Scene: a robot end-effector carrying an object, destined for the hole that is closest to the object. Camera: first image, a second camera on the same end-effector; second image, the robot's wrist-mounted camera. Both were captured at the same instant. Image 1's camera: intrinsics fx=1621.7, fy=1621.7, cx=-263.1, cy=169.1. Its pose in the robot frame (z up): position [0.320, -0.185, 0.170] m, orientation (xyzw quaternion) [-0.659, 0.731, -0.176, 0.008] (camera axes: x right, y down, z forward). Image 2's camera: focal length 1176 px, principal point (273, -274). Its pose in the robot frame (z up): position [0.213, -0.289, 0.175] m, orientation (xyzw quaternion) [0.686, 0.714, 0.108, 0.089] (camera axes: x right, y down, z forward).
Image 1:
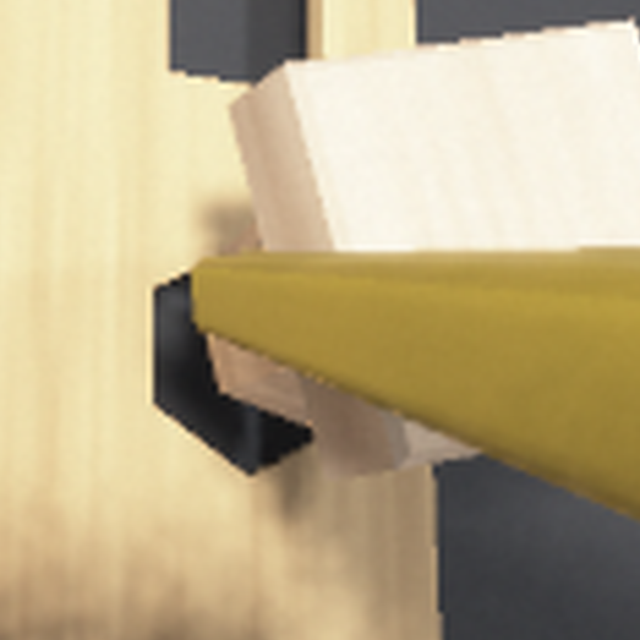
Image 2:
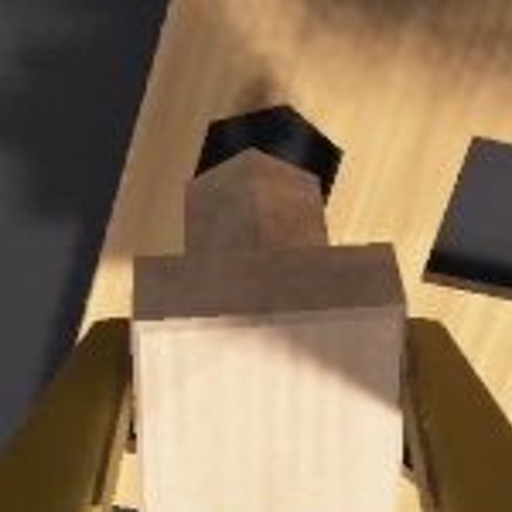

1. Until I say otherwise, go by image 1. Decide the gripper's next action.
Swing the object's back end 3° away from the camera, pivoting on its tip. Twist it 15° clockwise, as seen from its back end. Shift the object 2.3 mm down in the image and 3.0 mm towards the camera. Then push it straight in.
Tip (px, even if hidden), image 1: (291, 321)
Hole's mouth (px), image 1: (248, 358)
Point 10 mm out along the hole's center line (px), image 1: (298, 343)
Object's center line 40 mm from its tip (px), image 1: (520, 232)
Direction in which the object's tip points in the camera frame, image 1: [-0.16, 0.28, 0.95]
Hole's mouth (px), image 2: (266, 170)
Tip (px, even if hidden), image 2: (250, 207)
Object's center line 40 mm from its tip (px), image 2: (270, 421)
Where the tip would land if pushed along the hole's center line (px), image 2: (250, 184)
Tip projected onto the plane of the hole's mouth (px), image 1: (263, 330)

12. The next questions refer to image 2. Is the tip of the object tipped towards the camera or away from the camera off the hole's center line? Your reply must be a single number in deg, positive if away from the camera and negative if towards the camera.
-1
